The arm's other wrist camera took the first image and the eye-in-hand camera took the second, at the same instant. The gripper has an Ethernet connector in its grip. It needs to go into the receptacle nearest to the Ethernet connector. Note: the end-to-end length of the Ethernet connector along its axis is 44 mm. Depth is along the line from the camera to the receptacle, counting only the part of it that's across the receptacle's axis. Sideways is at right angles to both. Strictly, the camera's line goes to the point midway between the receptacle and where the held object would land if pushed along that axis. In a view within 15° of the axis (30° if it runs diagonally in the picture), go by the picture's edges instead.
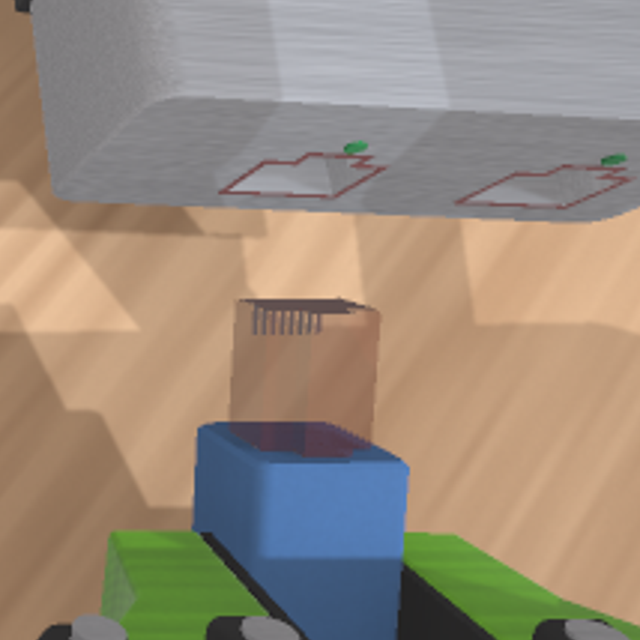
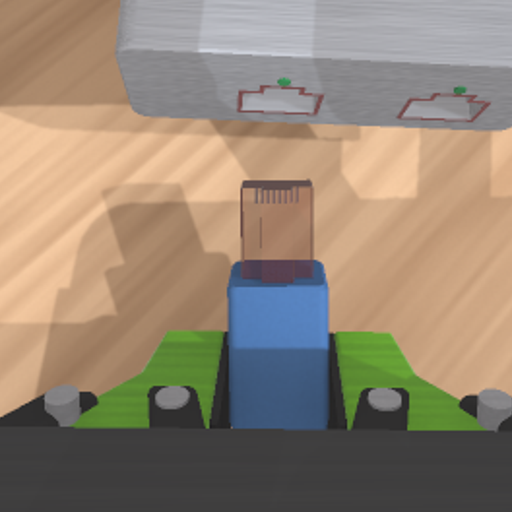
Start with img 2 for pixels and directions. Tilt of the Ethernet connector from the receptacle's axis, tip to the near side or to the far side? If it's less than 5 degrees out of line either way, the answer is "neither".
Near side

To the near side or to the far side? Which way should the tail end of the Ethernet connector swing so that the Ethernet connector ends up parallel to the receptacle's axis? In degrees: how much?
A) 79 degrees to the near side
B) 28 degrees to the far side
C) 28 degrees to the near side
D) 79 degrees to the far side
C

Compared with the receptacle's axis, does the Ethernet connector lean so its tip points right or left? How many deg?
Left, 1 degree

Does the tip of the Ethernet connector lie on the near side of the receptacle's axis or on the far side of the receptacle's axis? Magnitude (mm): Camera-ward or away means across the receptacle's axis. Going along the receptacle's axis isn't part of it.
Far side, 3.1 mm

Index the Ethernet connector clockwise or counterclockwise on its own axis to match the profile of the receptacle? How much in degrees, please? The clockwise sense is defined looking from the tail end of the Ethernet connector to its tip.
Clockwise, 5 degrees
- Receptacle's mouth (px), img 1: [300, 180]
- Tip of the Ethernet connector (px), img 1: [306, 304]
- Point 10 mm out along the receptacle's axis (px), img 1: [319, 268]
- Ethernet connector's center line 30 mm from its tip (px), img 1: [289, 573]
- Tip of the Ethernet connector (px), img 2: [276, 183]
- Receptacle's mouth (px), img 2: [279, 103]
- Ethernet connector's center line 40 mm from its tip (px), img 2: [279, 414]
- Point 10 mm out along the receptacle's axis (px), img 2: [278, 160]
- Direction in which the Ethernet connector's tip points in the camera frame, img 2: [-0.01, -0.99, -0.12]
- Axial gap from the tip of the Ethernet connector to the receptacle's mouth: 13.0 mm
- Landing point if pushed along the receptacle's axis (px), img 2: [277, 110]
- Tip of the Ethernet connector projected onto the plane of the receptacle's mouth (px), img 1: [282, 191]

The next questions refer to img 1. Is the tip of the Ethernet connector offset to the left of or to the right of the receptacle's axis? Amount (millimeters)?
Left, 1.9 mm

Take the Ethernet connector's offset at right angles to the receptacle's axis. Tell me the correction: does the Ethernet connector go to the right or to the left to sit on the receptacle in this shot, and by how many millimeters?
To the right, 1.9 millimeters
